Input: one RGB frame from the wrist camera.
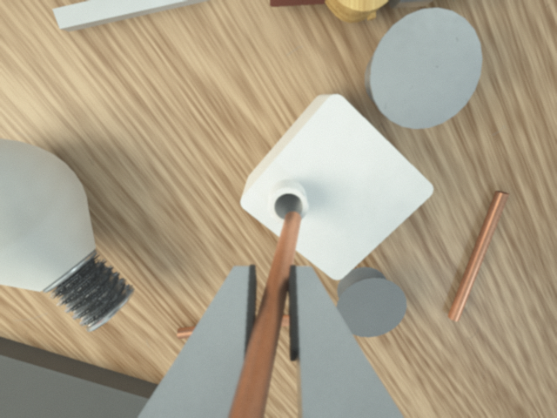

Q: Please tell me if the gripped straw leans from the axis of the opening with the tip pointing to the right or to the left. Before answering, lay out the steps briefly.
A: Tip at x=293, y=218
50 mm back along its center line: x=265, y=334
If it were straight, that would be at x=307, y=308
The difference has a component of 45.7 px to the left
At about 4.81 px/mm, that's 45.7 / 4.81 = 9.5 mm
Its rear end leans asin(9.5 / 50) = 11° that way, so its tip points to the right
Answer: right
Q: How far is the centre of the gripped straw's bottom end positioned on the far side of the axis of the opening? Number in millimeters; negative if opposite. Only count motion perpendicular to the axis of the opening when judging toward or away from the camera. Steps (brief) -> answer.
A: Tip at x=293, y=218, opening at x=288, y=206
Gap along the axis ≈ 0.8 mm
Pushed straight in, it lands at x=293, y=217
Its miss has a component of 11.5 px further from the camera
Scale that way ≈ 2.68 px/mm
Offset = 11.5 / 2.68 = 4.3 mm
Answer: 4.3
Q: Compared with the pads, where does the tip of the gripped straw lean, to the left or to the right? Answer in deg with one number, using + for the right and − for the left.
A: 10
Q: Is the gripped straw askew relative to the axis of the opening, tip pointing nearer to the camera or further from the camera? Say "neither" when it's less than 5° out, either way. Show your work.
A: Tip at x=293, y=218
50 mm back along its center line: x=265, y=334
If it were straight, that would be at x=307, y=308
The difference has a component of 24.7 px further from the camera
At about 3.98 px/mm, that's 24.7 / 3.98 = 6.2 mm
Its rear end leans asin(6.2 / 50) = 7° that way, so its tip points nearer to the camera
Answer: nearer
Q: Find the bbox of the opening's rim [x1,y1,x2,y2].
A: [274, 193, 302, 220]
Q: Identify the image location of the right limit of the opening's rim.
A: x=302, y=204
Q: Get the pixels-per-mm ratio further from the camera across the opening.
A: 2.7
